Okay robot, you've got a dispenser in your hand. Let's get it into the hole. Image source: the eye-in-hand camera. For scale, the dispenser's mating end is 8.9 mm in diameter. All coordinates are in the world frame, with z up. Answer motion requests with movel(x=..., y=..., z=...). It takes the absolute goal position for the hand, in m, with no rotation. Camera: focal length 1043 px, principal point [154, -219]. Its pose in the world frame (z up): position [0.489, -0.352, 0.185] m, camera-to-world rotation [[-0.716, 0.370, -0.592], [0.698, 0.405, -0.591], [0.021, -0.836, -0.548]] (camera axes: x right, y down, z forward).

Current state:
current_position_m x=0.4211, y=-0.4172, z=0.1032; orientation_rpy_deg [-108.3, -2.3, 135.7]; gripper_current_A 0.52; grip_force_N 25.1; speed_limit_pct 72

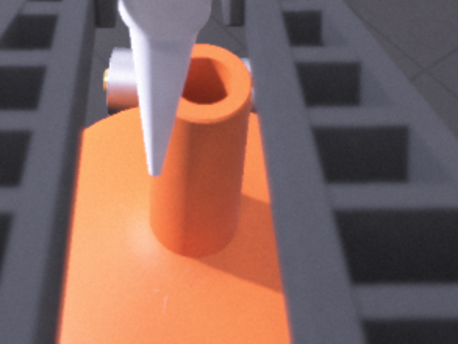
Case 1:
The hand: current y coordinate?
-0.4172
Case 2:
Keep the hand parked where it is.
movel(x=0.4211, y=-0.4172, z=0.1032)
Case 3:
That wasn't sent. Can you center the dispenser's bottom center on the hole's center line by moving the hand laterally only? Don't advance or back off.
movel(x=0.4045, y=-0.4238, z=0.1032)
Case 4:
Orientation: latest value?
[-108.3, -2.3, 135.7]
